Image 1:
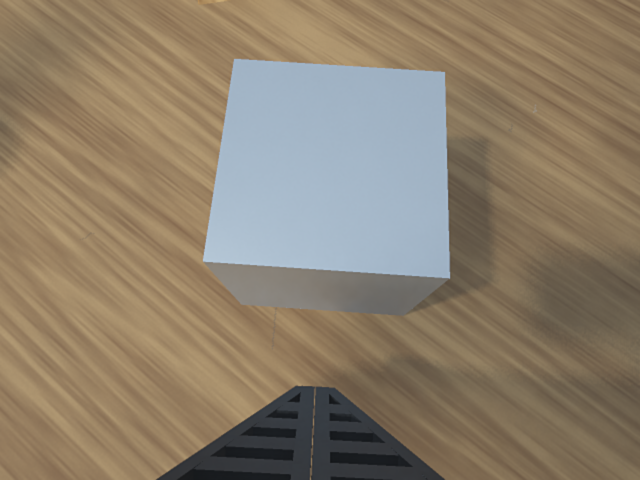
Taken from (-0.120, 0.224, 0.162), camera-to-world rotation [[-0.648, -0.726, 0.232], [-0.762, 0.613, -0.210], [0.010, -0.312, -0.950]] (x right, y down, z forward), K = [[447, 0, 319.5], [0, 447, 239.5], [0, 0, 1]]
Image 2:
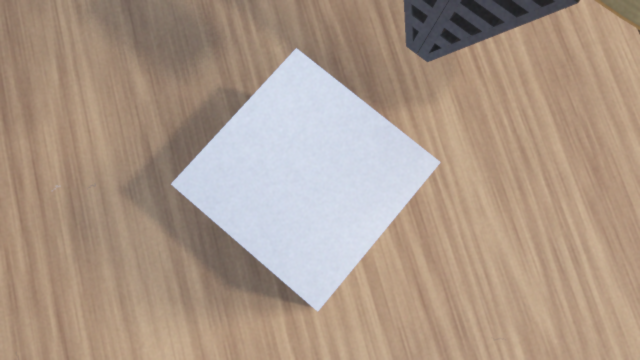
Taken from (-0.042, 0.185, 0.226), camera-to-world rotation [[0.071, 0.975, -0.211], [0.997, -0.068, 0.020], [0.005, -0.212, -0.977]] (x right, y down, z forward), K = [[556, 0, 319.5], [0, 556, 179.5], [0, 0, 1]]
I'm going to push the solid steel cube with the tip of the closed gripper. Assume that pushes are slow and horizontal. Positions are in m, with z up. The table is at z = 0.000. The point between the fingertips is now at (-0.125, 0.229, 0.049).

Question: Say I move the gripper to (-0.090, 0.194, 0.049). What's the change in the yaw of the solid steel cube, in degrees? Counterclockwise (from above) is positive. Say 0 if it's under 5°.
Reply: 0

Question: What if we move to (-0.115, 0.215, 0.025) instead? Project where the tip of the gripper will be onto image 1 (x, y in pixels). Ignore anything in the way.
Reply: (325, 350)

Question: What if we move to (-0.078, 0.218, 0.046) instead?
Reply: (232, 248)

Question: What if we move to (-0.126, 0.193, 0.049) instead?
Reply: (422, 321)

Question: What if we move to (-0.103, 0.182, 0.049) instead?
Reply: (392, 227)

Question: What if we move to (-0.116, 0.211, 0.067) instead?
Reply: (350, 326)
